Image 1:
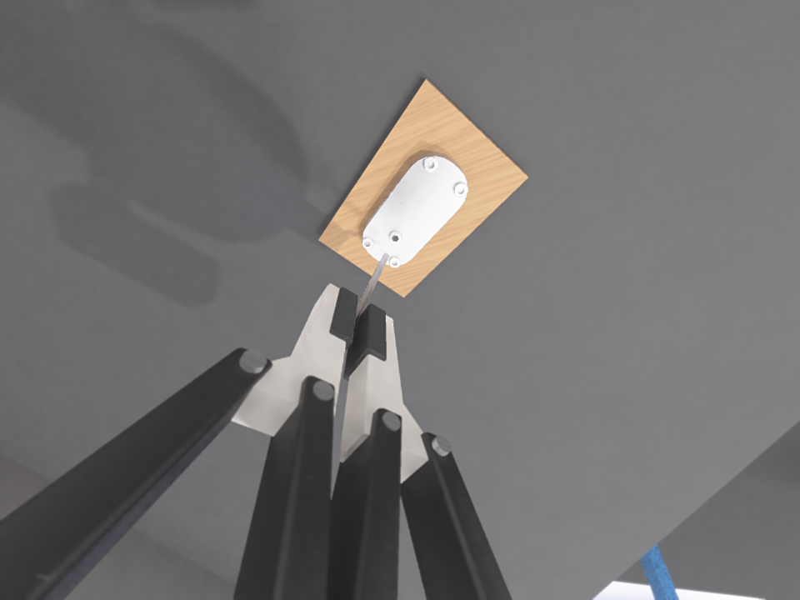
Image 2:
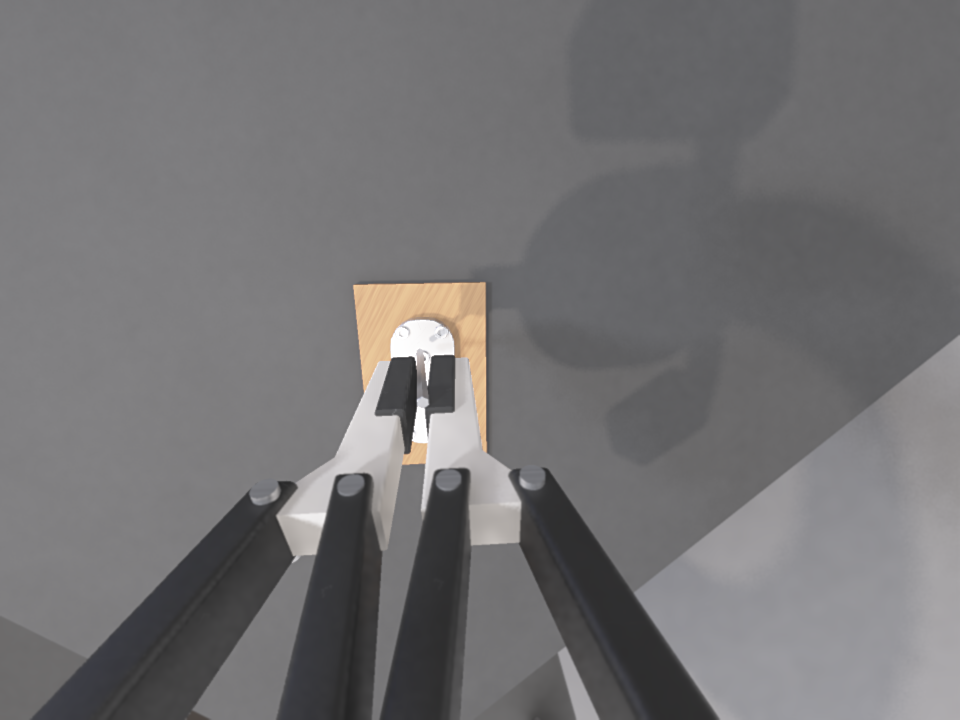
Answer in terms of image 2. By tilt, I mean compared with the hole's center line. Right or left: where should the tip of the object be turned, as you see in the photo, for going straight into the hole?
right
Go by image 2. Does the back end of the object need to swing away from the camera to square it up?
Yes
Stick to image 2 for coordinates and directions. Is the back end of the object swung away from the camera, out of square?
No
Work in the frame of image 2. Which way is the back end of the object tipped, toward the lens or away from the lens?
Toward the lens
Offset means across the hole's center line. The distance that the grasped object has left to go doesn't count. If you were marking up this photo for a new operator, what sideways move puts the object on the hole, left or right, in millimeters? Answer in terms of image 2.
Right, 1.4 mm
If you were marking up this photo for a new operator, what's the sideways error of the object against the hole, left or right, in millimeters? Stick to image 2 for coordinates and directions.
Left, 1.4 mm
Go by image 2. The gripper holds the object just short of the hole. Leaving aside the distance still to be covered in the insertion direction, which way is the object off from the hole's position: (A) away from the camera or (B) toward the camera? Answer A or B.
B
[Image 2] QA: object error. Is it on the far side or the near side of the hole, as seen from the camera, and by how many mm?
Near side, 4.9 mm
